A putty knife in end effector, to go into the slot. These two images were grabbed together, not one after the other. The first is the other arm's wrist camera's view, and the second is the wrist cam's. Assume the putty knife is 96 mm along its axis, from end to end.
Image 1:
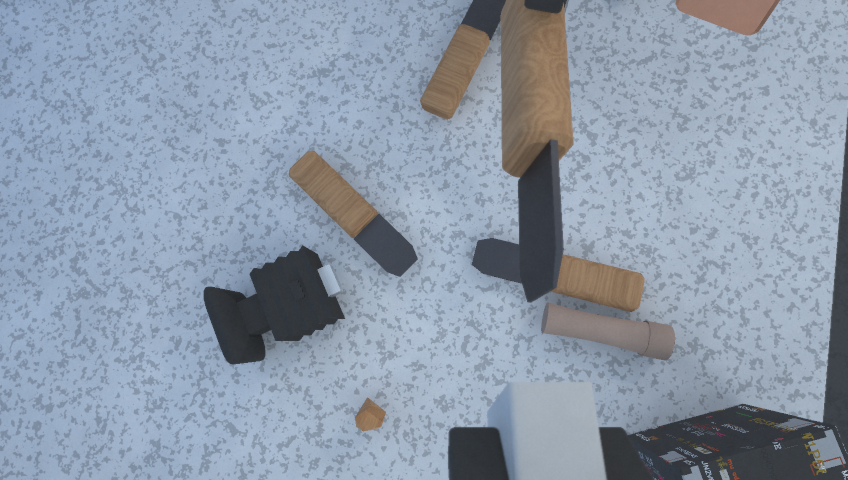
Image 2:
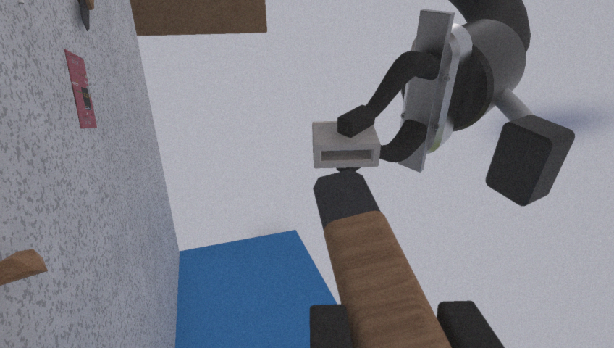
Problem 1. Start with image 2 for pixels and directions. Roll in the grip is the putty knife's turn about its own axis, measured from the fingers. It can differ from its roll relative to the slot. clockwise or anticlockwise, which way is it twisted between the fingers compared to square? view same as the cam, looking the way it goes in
anticlockwise
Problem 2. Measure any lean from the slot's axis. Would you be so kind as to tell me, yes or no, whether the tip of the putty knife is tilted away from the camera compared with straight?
Yes
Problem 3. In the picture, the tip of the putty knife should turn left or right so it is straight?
right
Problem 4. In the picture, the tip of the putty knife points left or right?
left
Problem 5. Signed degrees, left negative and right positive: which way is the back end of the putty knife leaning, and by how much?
+7°
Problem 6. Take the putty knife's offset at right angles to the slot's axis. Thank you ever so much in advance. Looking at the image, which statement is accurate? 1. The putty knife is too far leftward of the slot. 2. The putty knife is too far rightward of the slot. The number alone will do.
1
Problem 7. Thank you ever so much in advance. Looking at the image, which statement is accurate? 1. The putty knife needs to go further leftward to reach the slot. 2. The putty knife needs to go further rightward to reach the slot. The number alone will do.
2
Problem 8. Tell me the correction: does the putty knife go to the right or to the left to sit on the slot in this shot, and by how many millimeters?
To the right, 7.0 millimeters
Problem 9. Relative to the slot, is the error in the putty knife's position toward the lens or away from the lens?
Toward the lens
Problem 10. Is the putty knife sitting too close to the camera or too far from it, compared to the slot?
Too close
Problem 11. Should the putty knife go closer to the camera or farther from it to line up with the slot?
Farther
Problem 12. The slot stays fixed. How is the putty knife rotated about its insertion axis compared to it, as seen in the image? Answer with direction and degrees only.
counterclockwise 11 degrees
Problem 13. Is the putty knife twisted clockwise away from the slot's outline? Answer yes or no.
No
